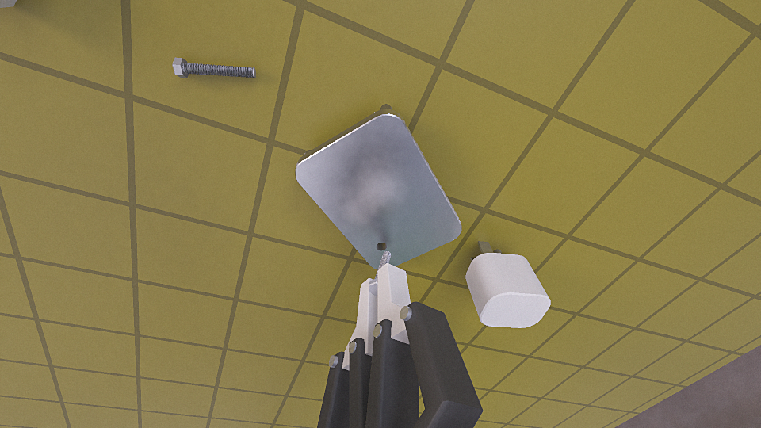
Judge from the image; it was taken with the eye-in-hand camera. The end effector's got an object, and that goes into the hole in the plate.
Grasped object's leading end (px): (387, 254)
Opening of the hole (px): (381, 246)
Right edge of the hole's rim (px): (387, 246)
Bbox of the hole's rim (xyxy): [376, 242, 386, 250]
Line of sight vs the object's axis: 31.6°
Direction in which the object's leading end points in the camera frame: [0.18, -0.39, 0.90]
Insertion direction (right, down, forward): [-0.05, -0.59, 0.80]
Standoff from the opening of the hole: 3.9 mm
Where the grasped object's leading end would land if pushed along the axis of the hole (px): (386, 249)
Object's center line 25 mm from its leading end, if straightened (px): (391, 293)
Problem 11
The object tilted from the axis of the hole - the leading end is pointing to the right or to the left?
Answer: Right
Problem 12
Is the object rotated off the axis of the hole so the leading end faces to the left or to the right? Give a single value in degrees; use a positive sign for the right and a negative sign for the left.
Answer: 12.4
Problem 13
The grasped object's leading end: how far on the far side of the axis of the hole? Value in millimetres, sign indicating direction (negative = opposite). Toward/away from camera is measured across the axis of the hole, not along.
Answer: 2.0
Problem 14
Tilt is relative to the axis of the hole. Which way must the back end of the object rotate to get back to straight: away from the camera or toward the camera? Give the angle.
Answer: Away from the camera, 13.9°
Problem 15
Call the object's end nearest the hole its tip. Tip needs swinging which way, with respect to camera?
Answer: Toward the camera.
